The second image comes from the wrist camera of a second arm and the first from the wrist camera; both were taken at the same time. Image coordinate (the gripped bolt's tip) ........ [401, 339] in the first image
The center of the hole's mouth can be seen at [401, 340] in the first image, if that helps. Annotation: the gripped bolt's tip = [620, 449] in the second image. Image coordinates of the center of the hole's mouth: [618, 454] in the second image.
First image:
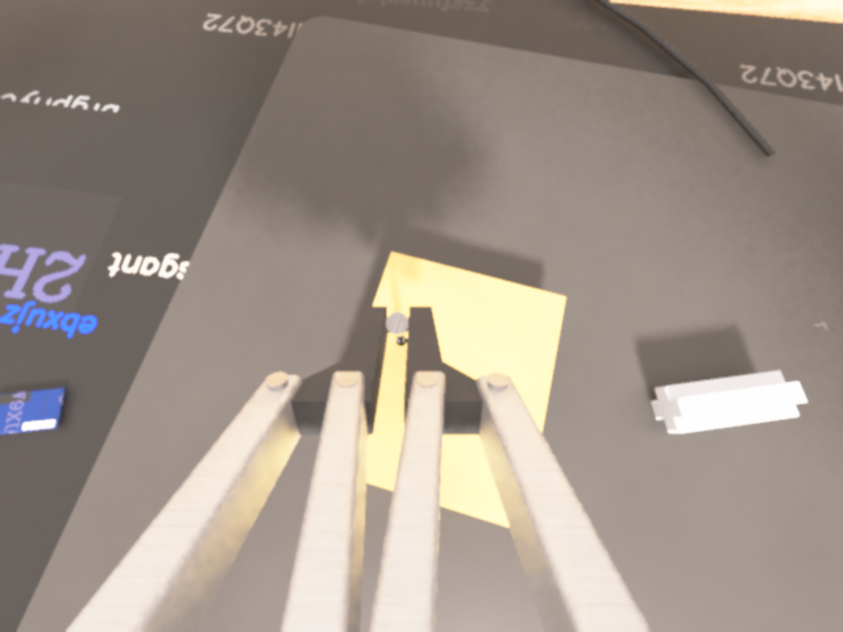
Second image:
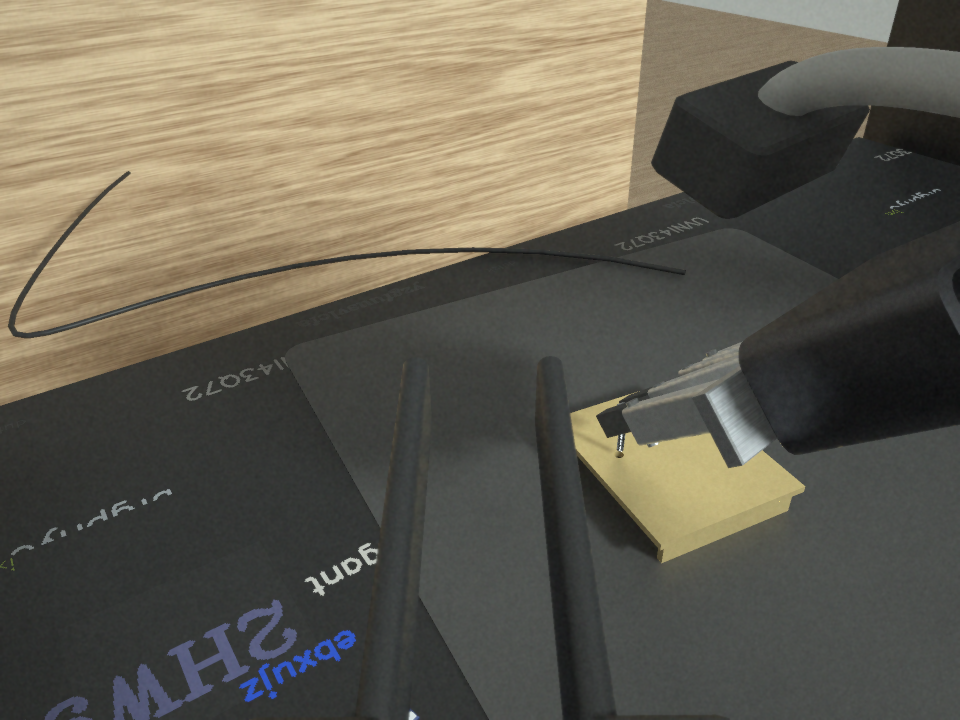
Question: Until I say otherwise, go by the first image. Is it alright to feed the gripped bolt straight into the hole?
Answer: Yes. It's lined up and straight, so slide it straight in.
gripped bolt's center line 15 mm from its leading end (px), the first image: [398, 328]
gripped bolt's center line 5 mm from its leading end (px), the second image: [621, 440]
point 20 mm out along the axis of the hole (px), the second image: [622, 417]
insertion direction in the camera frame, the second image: [0.02, 0.83, 0.56]
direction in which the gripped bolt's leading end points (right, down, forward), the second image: [0.01, 0.83, 0.56]
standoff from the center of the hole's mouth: 2.9 mm
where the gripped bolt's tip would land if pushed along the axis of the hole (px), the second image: [619, 454]
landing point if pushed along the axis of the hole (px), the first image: [401, 341]
